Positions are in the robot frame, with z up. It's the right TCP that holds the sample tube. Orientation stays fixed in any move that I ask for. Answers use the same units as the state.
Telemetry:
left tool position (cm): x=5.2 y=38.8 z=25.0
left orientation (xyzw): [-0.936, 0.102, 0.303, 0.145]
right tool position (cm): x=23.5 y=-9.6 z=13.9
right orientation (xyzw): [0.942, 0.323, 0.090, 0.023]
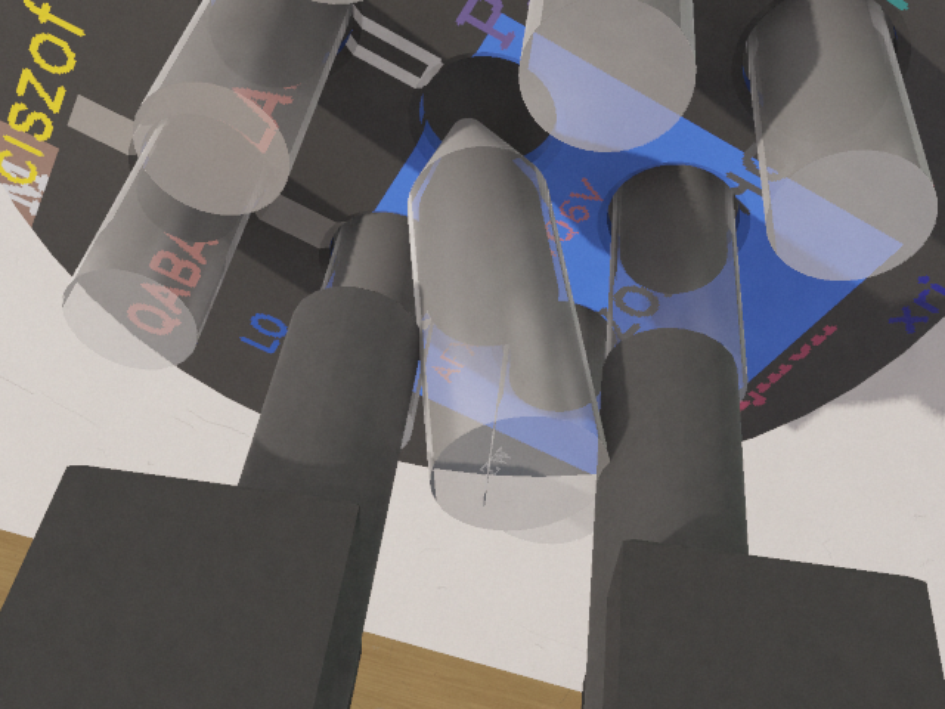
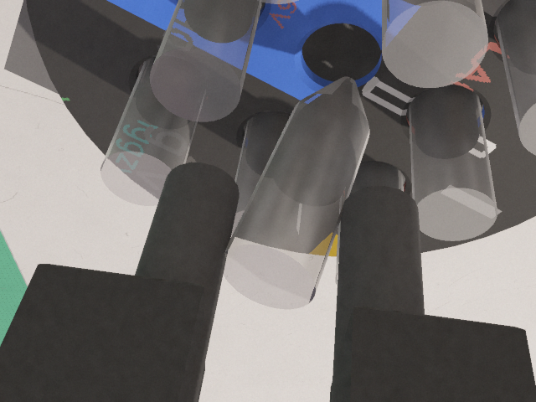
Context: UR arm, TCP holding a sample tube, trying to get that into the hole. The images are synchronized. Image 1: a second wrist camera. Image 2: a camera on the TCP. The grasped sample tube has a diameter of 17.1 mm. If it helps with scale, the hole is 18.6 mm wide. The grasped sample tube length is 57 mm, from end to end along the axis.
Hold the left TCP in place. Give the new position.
x=5.2 y=38.8 z=25.0
